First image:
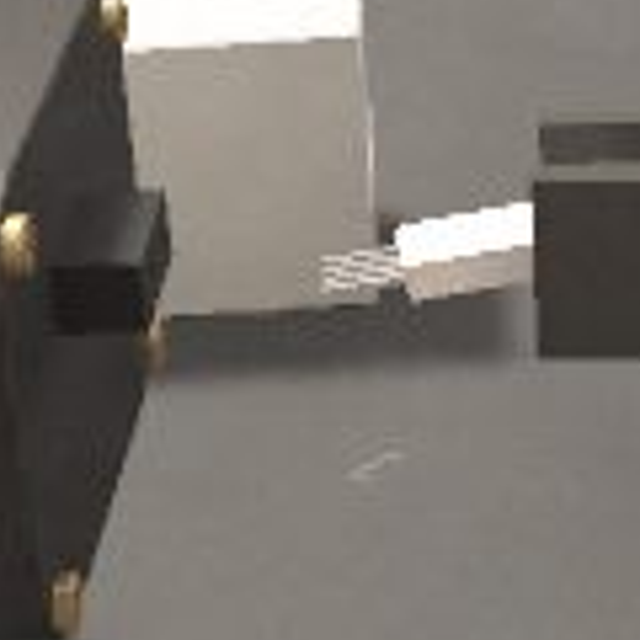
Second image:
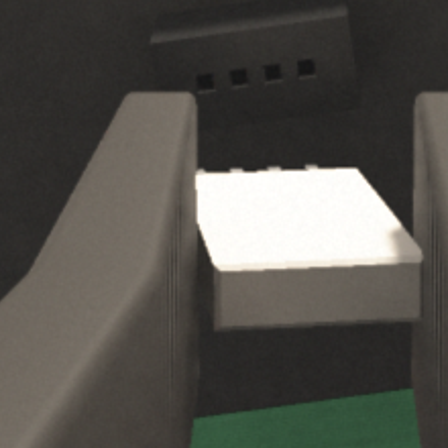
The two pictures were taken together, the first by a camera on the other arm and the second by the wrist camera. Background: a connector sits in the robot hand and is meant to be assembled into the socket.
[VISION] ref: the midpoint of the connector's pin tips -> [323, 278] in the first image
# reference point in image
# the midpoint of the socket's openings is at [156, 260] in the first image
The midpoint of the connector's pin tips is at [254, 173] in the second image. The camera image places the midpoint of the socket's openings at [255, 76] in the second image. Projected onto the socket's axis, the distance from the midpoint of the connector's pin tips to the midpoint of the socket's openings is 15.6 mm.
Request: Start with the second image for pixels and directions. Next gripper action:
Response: Tilt the connector's back end 7° to the left and 8° away from the viewer, pivoting on its tip. Twist it 8° anticlockwise, as seen from its back end. Shift the connector 2.2 mm toward the viewer. Then guide it straight in.
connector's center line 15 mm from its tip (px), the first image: [480, 249]
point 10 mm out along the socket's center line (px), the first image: [261, 258]
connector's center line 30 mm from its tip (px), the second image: [320, 293]
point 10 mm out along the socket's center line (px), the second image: [252, 117]
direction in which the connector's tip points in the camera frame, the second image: [-0.14, -0.08, 0.99]
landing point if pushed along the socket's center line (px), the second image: [259, 104]
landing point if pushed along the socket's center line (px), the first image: [158, 281]
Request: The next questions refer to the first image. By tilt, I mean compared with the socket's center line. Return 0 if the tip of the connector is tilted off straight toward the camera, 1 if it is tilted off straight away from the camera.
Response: 0
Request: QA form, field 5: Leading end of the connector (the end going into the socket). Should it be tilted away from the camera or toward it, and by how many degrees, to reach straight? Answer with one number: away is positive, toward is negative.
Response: 5°
